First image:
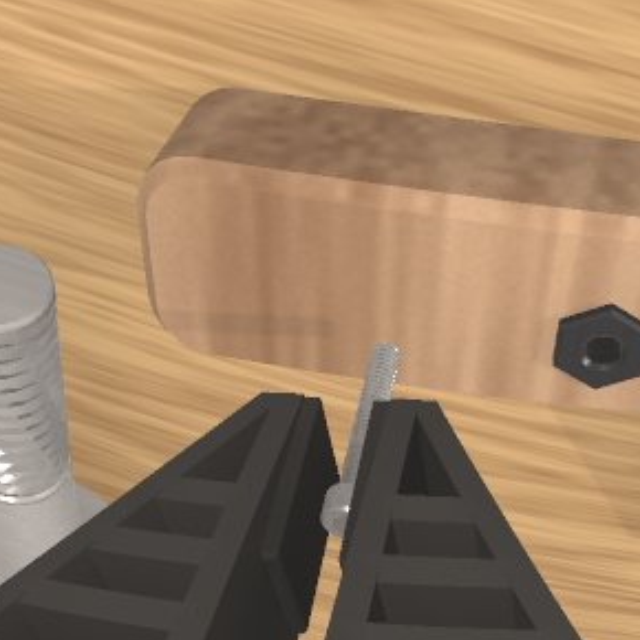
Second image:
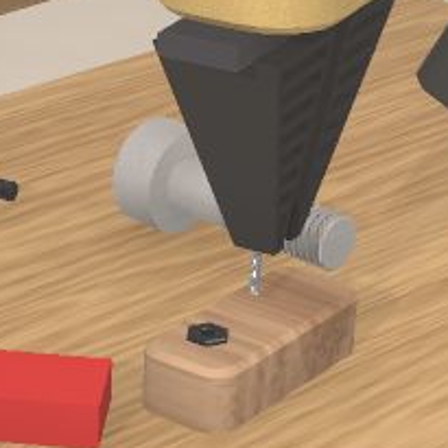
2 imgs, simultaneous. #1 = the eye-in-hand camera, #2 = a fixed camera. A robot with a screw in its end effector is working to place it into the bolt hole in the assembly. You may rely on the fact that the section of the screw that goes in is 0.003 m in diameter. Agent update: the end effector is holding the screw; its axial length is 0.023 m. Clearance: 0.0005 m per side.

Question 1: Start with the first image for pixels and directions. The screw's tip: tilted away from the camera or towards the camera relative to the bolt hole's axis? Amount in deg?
Away, 0.4°
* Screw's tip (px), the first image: (386, 352)
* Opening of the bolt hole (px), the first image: (603, 353)
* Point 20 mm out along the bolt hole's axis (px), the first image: (607, 503)
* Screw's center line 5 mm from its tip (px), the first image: (378, 386)
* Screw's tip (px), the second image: (254, 292)
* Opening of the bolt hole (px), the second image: (207, 331)
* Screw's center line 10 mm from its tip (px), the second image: (256, 255)
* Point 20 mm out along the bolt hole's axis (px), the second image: (211, 257)
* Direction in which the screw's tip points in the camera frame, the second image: [-0.05, 0.89, 0.46]
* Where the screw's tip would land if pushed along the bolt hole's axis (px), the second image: (253, 300)
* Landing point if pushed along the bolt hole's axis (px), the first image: (389, 337)
